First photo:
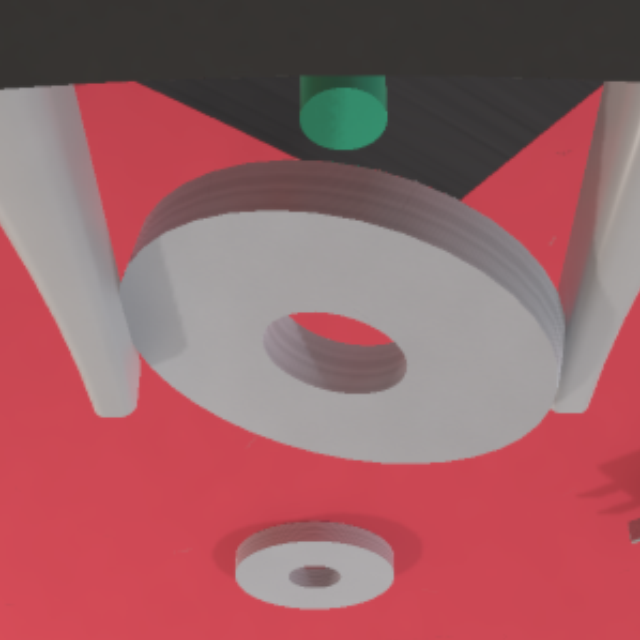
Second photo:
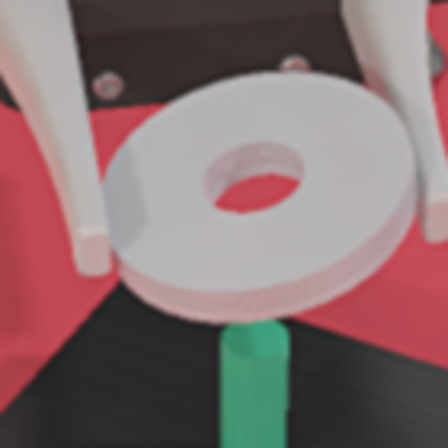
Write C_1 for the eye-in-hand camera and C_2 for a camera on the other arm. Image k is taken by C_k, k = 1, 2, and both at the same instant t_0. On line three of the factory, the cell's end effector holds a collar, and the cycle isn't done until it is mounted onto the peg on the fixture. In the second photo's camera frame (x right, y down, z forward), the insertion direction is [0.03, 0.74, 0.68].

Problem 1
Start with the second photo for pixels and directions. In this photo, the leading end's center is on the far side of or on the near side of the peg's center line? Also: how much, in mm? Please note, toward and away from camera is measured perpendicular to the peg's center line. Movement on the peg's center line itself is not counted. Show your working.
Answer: The second photo: leading end at (261, 208), peg at (255, 337)
The first photo: leading end at (347, 305), peg at (343, 119)
Let g be the gap along the axis, d the offset away from the second photo's camera, and s the offset to the right in the second photo
s ≈ 0.6 mm
In the second photo it looks 20.0 mm out along the axis: 0.76 g + 0.65 d = 20.0
In the first photo it looks 20.6 mm out along the axis: 0.69 g - 0.72 d + 0.13 s = 20.6
Solving: g = 27.9 mm, d = -1.8 mm
So: 1.8 mm to the near side
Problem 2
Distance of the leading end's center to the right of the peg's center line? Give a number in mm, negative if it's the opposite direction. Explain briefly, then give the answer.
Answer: Leading end at (261, 208), peg at (255, 337)
Gap along the axis ≈ 27.9 mm
Pushed straight on, it lands at (258, 345)
Its miss has a component of 3.4 px right
Scale that way ≈ 6.08 px/mm
Offset = 3.4 / 6.08 = 0.6 mm
So: 0.6
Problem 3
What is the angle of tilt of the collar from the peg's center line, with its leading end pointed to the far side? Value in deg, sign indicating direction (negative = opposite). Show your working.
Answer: If it were straight, the collar would be seen about 53° from end-on
It's seen about 48° from end-on
Its back end leans 53 - 48 = 5° to the near side, so its leading end points to the far side
So: 5
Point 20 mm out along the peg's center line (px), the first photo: (344, 239)
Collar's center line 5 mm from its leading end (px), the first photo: (337, 342)
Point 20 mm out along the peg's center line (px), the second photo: (256, 241)
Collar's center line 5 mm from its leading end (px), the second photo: (254, 185)
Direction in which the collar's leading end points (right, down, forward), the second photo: [0.23, 0.65, 0.72]
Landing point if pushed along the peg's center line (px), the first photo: (345, 131)
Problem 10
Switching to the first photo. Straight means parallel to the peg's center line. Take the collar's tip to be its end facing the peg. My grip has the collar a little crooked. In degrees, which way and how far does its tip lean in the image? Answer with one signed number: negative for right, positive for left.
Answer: -12°
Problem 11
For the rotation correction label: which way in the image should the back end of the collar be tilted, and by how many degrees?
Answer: Right, 12°
